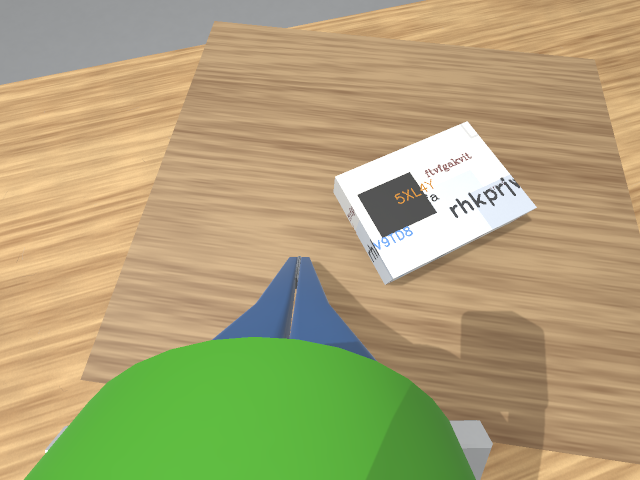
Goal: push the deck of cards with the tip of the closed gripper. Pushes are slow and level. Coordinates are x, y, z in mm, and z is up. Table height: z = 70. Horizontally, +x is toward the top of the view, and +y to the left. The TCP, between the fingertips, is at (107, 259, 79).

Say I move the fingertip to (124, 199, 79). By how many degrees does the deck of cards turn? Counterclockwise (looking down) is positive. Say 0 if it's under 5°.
10
